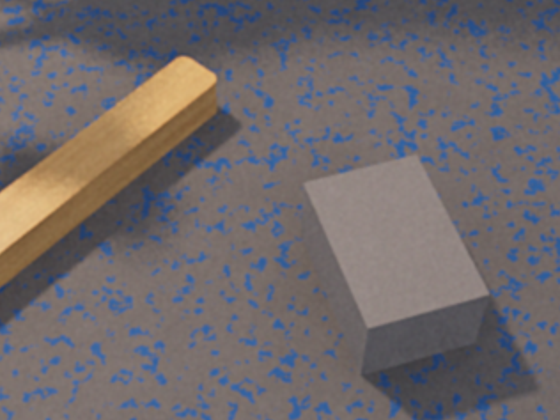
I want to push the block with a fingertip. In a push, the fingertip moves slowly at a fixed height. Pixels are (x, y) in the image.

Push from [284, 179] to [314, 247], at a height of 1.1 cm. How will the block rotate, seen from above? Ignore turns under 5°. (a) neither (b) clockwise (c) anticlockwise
c
